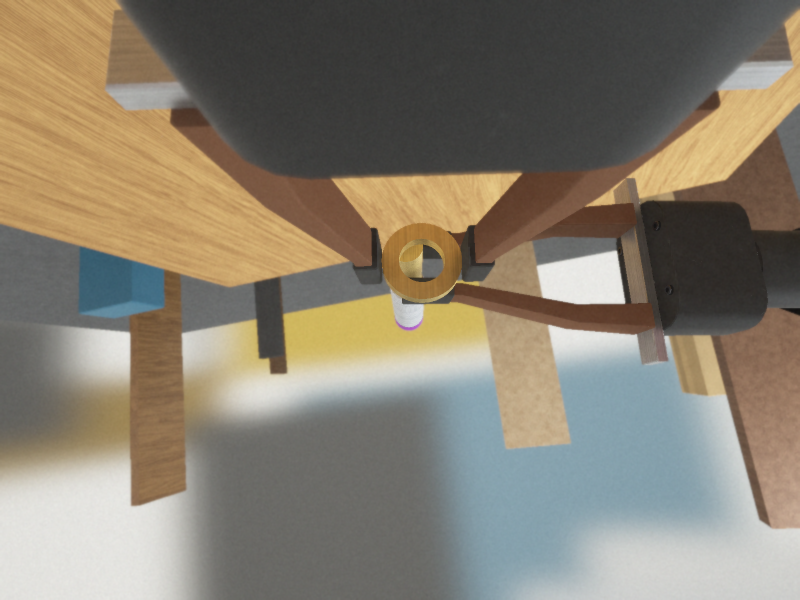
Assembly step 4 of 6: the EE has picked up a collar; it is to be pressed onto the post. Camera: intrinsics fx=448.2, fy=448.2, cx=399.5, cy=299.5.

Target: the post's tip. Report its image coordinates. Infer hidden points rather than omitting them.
(405, 245)
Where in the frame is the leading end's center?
(421, 265)
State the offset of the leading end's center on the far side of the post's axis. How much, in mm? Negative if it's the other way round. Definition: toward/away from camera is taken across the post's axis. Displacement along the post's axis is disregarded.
-11.0
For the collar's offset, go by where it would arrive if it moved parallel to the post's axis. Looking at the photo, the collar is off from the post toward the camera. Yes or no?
Yes
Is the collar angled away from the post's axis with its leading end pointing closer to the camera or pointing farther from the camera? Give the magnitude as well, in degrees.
Farther, 0.7 degrees
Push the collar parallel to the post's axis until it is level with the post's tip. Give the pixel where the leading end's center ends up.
(421, 268)
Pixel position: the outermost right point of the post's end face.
(423, 245)
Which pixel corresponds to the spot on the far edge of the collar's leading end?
(420, 229)
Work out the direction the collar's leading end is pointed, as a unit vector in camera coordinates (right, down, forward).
[-0.01, 0.26, 0.97]
